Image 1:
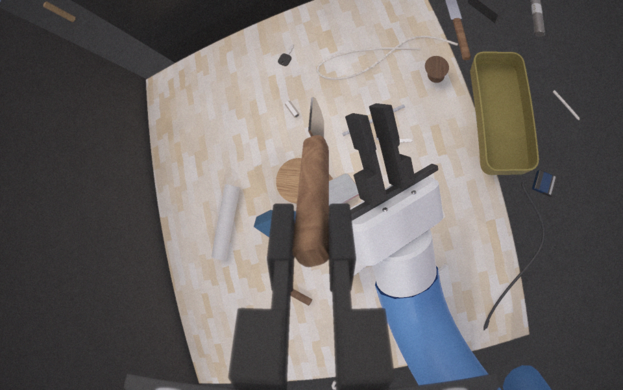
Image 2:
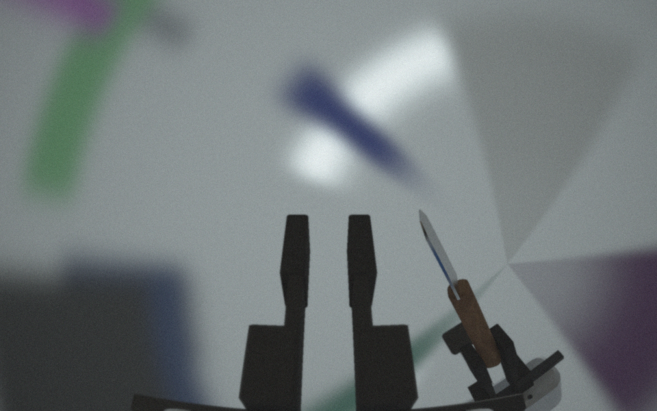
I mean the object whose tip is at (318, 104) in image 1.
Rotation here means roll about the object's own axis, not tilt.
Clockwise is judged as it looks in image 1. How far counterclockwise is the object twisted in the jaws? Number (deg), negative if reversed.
22.3

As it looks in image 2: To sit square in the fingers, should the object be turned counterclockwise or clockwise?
counterclockwise
